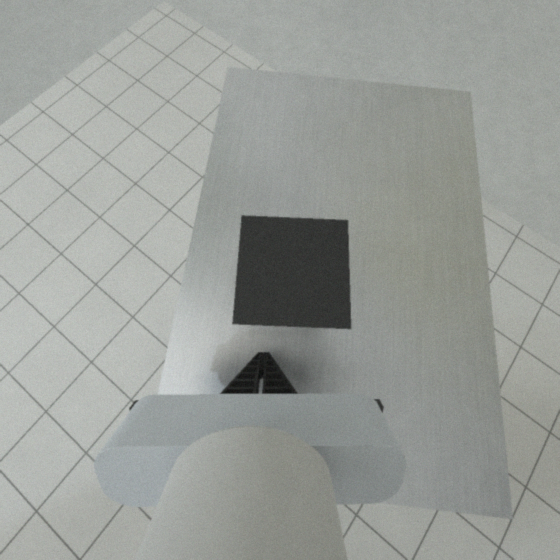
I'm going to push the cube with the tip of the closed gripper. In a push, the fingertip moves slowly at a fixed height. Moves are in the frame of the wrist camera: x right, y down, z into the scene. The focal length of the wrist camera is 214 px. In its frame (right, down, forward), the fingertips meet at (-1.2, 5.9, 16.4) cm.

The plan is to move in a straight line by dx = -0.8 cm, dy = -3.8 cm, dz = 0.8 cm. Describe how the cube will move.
It slides, and turns clockwise by about 15° (seen from above).

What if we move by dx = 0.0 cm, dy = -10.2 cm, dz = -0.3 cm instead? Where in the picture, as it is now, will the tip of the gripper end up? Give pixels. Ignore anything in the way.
(263, 223)

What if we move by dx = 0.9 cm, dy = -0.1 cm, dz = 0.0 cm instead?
(274, 355)
